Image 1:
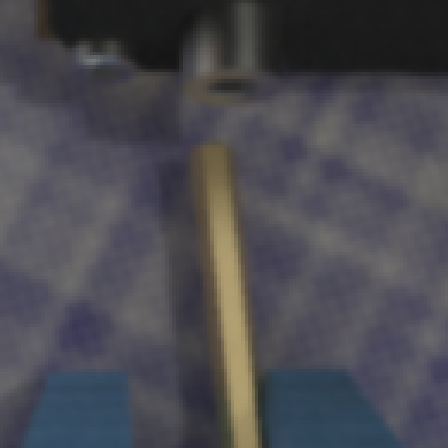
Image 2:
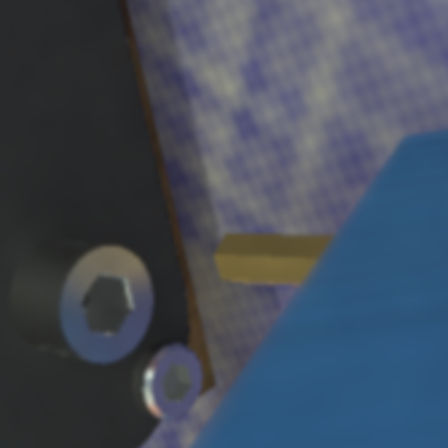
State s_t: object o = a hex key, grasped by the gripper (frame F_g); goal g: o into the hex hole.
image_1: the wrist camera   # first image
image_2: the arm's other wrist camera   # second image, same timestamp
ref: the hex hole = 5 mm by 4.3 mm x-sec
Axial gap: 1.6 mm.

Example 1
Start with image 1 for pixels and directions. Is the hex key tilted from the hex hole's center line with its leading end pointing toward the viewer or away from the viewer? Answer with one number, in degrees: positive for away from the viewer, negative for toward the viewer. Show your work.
Leading end at (211, 147)
20 mm back along its center line: (234, 350)
If it were straight, that would be at (217, 350)
The difference has a component of 0.5 px away from the viewer
At about 1.95 px/mm, that's 0.5 / 1.95 = 0.3 mm
Its rear end leans asin(0.3 / 20) = 1° that way, so its leading end points toward the viewer
So: -1

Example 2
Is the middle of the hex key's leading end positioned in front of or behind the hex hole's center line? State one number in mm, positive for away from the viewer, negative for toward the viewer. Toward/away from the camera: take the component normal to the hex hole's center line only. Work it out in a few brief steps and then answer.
Image 1: leading end at (211, 147), hex hole at (233, 87)
Image 2: leading end at (231, 257), hex hole at (107, 304)
Let g be the gap along the axis, d the offset away from image 1's camera, and s the offset to the right in image 1
s ≈ -2.2 mm
In image 1 it looks 5.6 mm out along the axis: 0.94 g + 0.35 d = 5.6
In image 2 it looks -5.6 mm across the axis (down is positive): -0.63 d - 0.78 s = -5.6
Solving: g = 1.6 mm, d = 11.6 mm
So: +11.6

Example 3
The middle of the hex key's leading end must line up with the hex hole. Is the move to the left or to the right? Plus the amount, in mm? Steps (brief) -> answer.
Leading end at (211, 147), hex hole at (233, 87)
Gap along the axis ≈ 1.6 mm
Pushed straight in, it lands at (211, 131)
Its miss has a component of 23.6 px to the left
Scale that way ≈ 10.77 px/mm
Offset = 23.6 / 10.77 = 2.2 mm
So: 2.2 mm right

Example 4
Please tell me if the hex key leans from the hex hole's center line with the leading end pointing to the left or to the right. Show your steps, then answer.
Leading end at (211, 147)
20 mm back along its center line: (234, 350)
If it were straight, that would be at (217, 350)
The difference has a component of 16.7 px to the right
At about 10.62 px/mm, that's 16.7 / 10.62 = 1.6 mm
Its rear end leans asin(1.6 / 20) = 5° that way, so its leading end points to the left
So: left
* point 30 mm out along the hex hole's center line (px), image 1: (243, 421)
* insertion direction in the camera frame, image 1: [-0.02, -0.98, 0.18]
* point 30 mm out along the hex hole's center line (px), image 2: (402, 359)
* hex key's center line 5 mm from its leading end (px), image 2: (274, 259)
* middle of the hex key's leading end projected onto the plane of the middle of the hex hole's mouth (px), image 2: (218, 255)

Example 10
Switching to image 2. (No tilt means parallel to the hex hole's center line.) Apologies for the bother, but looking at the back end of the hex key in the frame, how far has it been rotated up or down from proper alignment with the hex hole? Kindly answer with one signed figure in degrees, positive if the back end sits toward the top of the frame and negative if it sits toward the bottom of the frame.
+4°

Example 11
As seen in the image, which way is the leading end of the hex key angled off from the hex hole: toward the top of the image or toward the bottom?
bottom
